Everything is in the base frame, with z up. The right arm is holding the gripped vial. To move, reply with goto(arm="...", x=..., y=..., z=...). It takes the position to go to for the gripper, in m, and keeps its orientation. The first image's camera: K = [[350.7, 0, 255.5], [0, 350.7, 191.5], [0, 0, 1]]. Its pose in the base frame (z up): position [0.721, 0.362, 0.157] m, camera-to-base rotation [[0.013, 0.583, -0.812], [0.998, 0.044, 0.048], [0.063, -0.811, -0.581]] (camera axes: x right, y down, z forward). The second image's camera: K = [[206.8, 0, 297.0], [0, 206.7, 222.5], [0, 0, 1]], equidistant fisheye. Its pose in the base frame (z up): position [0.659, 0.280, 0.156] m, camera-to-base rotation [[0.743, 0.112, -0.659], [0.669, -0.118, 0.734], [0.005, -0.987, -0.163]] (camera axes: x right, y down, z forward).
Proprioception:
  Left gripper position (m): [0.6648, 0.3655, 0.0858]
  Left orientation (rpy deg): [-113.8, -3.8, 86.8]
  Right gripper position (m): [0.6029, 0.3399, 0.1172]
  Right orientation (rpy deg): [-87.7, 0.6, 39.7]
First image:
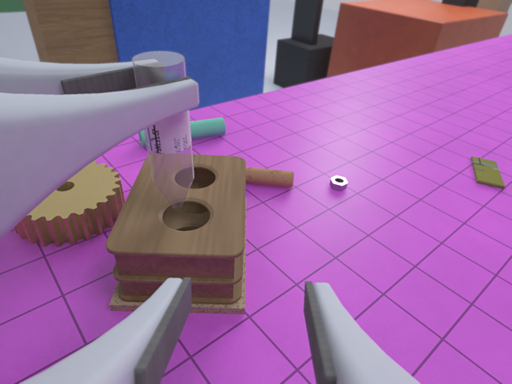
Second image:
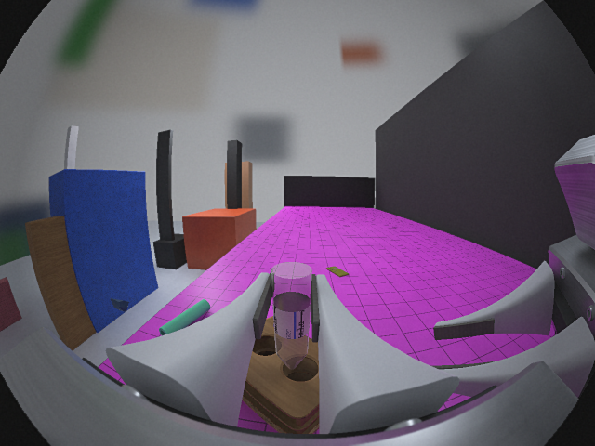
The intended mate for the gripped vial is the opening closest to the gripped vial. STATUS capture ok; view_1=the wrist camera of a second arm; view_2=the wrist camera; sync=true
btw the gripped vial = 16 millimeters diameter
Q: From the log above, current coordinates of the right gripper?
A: [0.6029, 0.3399, 0.1172]
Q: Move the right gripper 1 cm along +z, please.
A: goto(arm="right", x=0.6029, y=0.3399, z=0.1272)
